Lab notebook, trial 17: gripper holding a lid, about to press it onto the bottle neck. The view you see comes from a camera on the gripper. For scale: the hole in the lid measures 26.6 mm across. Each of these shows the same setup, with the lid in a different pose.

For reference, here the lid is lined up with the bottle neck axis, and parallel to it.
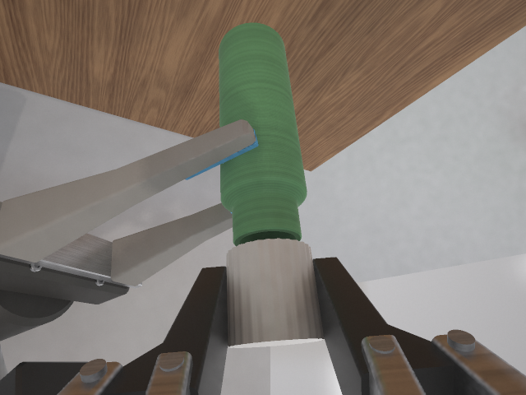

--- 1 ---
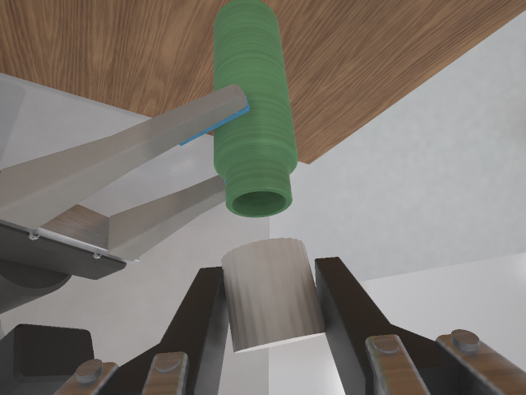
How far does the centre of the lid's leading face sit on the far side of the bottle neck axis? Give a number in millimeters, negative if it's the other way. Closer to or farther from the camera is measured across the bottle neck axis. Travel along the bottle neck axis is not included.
3.4

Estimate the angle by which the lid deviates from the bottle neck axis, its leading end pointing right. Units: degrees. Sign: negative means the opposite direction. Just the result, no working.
-7

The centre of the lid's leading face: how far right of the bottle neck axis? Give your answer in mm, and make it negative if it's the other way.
0.1
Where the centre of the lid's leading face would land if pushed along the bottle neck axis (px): [259, 208]

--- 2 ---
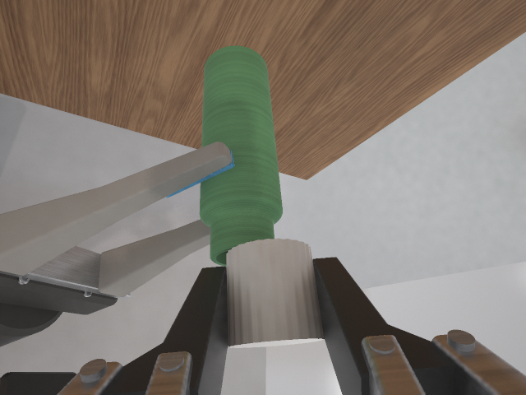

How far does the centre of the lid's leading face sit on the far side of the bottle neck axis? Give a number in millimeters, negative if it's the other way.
-7.7

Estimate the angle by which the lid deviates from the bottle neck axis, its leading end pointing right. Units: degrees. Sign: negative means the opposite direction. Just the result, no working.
0

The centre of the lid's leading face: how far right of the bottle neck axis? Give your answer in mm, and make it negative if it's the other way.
9.5
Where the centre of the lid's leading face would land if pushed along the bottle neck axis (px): [268, 249]

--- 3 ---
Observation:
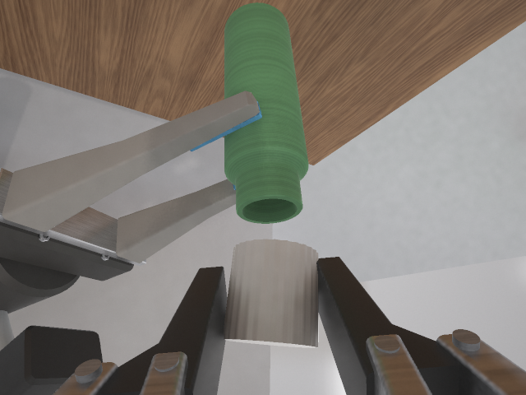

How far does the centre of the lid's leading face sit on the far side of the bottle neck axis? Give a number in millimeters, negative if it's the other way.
1.7

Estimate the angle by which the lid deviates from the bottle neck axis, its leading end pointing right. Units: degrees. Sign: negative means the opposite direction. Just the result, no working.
8

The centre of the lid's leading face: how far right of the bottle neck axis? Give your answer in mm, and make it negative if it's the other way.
1.0
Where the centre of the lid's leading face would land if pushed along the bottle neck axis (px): [272, 212]

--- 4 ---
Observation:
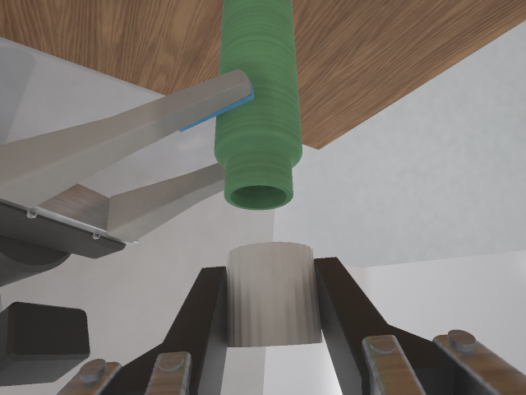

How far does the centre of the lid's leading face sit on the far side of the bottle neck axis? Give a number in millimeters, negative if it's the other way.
6.5

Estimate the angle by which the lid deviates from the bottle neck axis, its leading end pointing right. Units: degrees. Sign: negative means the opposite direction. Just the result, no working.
-2

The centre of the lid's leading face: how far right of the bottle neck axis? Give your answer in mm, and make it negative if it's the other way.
3.8
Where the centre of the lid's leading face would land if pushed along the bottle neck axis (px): [269, 204]

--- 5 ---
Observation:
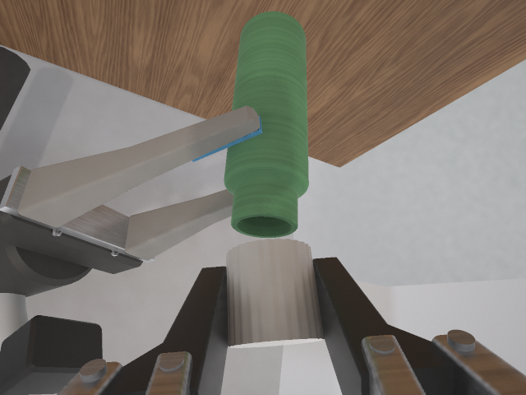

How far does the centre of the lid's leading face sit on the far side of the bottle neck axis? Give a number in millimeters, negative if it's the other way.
-0.6

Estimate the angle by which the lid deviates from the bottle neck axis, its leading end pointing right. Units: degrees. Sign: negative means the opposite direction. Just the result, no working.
-7

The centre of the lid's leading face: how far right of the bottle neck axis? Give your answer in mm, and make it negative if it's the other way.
2.0
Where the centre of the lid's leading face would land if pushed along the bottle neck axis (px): [269, 227]

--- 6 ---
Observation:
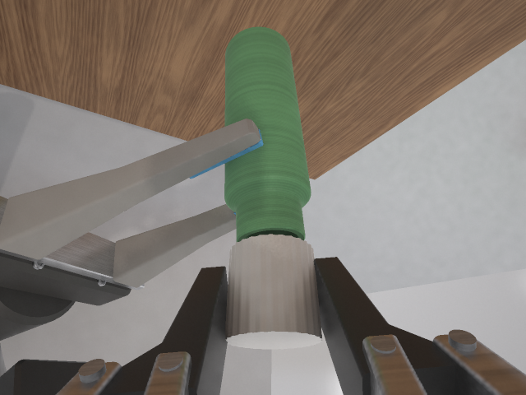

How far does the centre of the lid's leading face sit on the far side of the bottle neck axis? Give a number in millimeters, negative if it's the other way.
2.1

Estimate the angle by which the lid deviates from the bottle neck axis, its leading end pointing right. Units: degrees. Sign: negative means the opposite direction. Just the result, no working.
3

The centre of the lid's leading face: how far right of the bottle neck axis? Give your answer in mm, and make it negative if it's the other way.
-0.1
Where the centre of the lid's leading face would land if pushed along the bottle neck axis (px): [270, 243]

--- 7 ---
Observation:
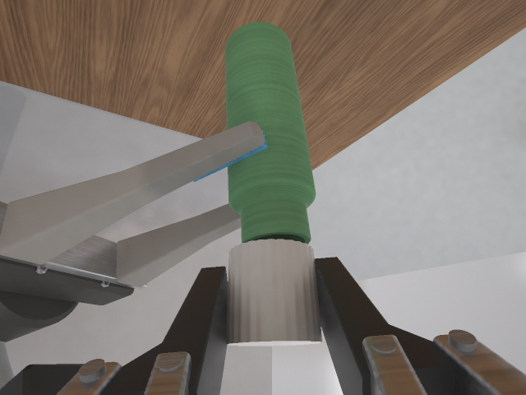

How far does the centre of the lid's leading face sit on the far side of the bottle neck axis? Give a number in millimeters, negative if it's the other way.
0.2

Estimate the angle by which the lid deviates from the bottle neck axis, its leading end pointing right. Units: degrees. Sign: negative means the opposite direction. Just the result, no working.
3

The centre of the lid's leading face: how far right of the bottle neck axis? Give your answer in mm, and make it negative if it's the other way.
-2.2
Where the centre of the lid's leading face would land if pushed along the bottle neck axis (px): [270, 244]
